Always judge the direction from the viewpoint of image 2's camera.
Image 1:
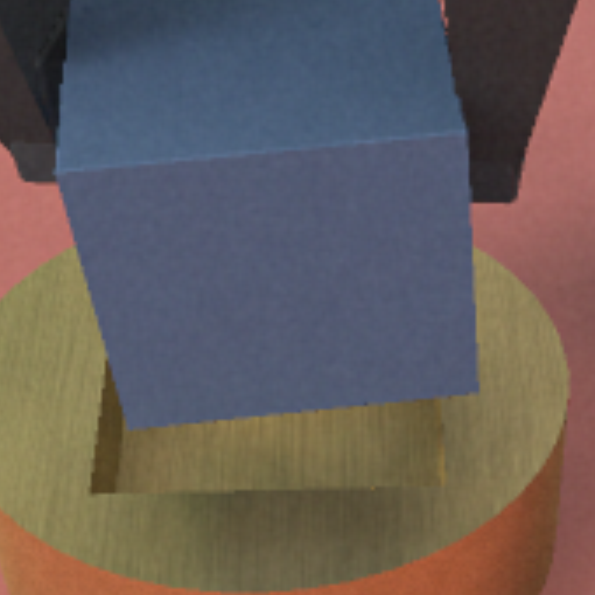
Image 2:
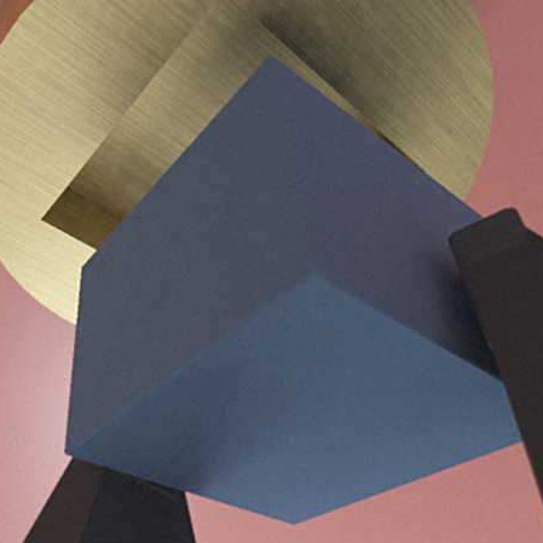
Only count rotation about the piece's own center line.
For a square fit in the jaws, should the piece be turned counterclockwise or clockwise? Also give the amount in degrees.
clockwise, 14.1 degrees

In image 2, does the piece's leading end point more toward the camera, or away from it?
away

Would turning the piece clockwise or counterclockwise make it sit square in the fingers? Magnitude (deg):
clockwise, 14.1 degrees

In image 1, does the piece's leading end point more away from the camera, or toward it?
away
